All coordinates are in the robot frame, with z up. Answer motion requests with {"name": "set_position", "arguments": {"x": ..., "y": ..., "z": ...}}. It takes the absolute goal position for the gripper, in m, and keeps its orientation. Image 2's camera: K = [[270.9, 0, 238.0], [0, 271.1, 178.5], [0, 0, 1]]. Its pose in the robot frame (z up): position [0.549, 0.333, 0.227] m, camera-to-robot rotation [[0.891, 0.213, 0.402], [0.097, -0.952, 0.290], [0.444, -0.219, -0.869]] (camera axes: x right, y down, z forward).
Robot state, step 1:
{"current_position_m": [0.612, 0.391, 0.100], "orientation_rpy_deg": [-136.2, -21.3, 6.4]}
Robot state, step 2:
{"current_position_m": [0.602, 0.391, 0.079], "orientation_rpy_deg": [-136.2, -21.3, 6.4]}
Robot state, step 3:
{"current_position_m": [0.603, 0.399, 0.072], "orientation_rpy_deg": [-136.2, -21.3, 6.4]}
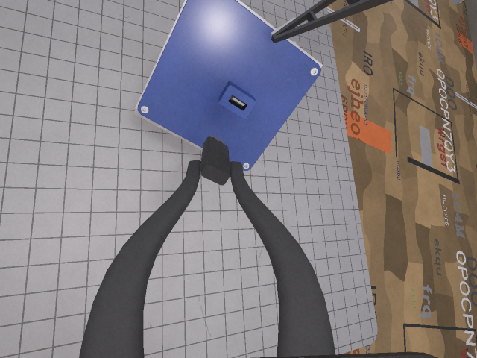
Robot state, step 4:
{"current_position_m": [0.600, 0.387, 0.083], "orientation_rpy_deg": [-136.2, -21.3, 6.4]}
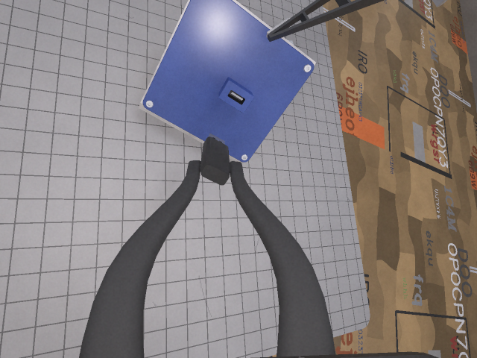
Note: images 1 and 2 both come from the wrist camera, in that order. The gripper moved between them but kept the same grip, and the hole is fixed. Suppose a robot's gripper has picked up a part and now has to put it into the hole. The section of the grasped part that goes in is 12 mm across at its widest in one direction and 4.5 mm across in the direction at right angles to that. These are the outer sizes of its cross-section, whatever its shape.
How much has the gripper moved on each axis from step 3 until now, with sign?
[-0.003, -0.012, 0.011]
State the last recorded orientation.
[-136.2, -21.3, 6.4]
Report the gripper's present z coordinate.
0.083
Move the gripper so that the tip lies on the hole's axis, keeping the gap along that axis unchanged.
{"name": "set_position", "arguments": {"x": 0.605, "y": 0.405, "z": 0.104}}
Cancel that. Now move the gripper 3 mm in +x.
{"name": "set_position", "arguments": {"x": 0.603, "y": 0.387, "z": 0.083}}
